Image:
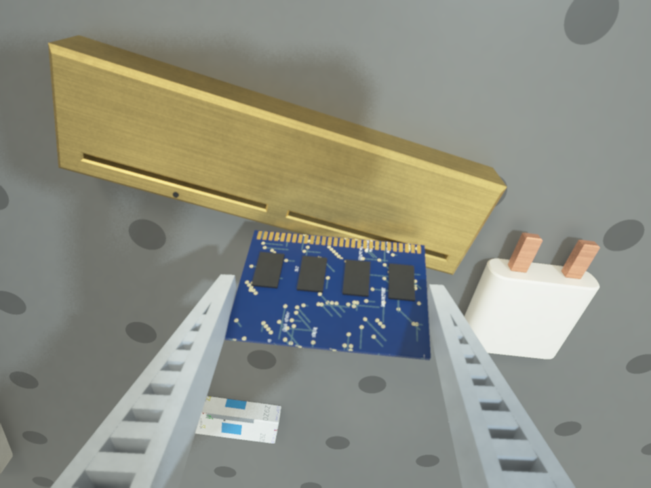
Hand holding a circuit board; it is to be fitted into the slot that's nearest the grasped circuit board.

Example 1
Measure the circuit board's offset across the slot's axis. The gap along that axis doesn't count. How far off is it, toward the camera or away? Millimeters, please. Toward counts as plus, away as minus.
+1.0 mm
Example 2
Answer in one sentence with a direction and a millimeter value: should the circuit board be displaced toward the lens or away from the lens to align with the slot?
It should be displaced 1.0 mm away from the lens.
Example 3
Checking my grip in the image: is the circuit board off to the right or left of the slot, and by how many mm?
Left, 10.9 mm
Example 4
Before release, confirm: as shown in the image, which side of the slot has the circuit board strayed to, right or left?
Left
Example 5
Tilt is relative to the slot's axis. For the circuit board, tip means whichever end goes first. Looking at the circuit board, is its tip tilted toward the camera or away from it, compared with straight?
toward
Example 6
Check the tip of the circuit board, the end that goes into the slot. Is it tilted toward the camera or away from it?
Toward the camera
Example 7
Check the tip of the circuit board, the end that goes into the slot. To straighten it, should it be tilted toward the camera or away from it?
Away from it
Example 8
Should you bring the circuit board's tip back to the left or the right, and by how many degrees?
The left, 5°
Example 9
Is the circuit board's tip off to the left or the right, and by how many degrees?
The right, 5°
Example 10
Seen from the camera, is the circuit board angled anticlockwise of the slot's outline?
Yes
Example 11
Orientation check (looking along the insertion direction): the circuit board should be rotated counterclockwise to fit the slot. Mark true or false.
False
